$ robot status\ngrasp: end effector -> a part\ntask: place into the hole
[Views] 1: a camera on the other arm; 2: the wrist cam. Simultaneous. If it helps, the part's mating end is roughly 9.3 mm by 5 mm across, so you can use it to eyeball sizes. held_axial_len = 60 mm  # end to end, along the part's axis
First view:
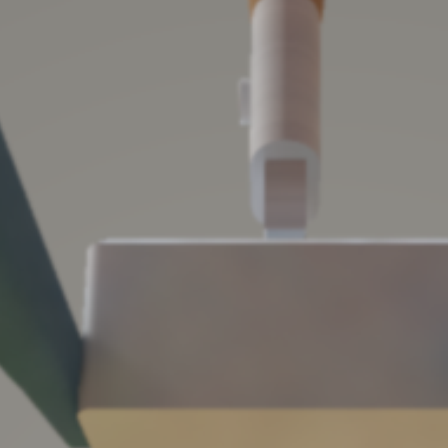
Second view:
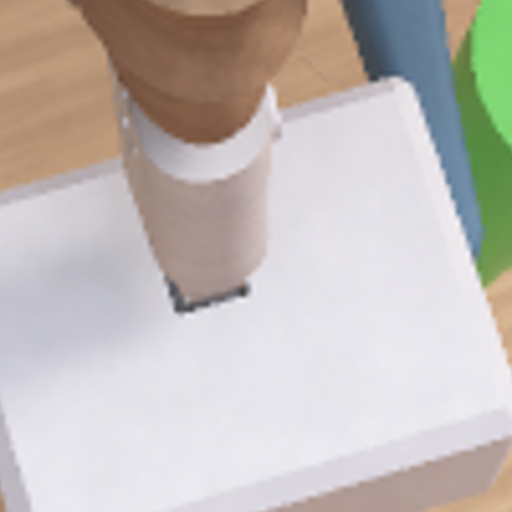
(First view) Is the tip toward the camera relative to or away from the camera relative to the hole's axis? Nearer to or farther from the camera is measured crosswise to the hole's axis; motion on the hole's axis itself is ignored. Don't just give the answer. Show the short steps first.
The first view: tip at x=284, y=255, hole at x=283, y=284
The second view: tip at x=197, y=242, hole at x=194, y=244
Let g be the gap along the axis, d the offset away from the first view's camera, and s the offset to the right in the first view
s ≈ 0.2 mm
In the first view it looks 3.3 mm out along the axis: 0.8 g - 0.6 d = 3.3
In the second view it looks 0.2 mm out along the axis: 0.34 g - 0.91 d - 0.24 s = 0.2
Solving: g = 5.4 mm, d = 1.8 mm
Answer: Away
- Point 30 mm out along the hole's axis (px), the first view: x=284, y=77
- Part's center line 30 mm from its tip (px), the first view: x=286, y=54
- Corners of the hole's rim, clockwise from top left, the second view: x=138, y=196, x=212, y=174, x=251, y=293, x=176, y=316
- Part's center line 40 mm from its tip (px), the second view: x=182, y=11
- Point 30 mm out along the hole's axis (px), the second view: x=184, y=90
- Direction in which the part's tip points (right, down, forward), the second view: [0.00, 0.17, 0.99]
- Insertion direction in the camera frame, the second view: [0.00, 0.17, 0.99]
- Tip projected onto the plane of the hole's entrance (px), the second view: x=199, y=265
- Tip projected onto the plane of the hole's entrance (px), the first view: x=284, y=294

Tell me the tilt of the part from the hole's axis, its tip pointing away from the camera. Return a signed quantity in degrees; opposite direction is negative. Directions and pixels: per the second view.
0
